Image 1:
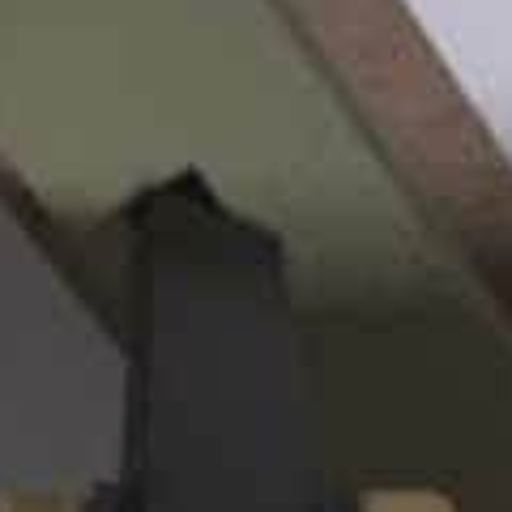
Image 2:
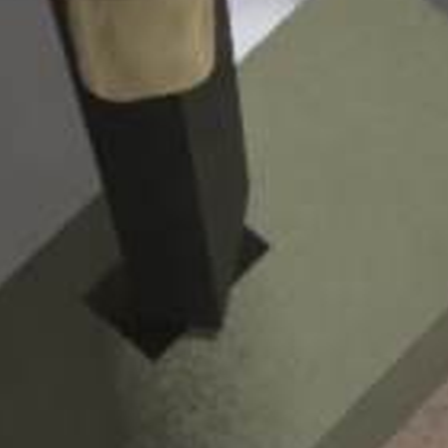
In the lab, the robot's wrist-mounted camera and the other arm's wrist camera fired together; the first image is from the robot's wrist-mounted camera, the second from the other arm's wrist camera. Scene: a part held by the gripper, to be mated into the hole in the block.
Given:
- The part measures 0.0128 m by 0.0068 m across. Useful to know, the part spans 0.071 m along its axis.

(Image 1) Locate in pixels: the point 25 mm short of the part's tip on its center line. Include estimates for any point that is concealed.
(210, 349)

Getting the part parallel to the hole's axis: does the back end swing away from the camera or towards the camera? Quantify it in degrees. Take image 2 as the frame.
2.6° away

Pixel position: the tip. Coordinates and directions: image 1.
(206, 243)

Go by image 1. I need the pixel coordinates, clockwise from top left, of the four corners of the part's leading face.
(157, 188), (281, 235), (254, 296), (131, 250)

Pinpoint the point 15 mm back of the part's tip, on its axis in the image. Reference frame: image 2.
(179, 169)

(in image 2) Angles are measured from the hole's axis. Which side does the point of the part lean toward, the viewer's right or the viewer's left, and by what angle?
The viewer's right, 3.1°

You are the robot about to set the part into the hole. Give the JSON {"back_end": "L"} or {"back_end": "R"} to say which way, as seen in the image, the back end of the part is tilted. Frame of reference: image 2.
{"back_end": "L"}

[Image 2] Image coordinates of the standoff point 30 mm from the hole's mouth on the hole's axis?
(158, 76)

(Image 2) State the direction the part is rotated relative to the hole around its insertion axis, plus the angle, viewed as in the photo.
counterclockwise, 32.4°

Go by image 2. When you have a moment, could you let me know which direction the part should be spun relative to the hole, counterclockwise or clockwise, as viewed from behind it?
Clockwise

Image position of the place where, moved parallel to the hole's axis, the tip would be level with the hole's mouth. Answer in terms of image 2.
(197, 276)

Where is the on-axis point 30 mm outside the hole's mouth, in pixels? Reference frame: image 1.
(190, 354)

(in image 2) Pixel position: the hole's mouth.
(176, 272)

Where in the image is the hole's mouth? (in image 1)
(200, 245)

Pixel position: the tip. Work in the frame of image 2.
(196, 253)

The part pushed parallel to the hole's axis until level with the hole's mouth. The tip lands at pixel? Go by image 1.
(207, 229)

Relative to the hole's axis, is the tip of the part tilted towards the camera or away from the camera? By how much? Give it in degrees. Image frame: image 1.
3.2° towards
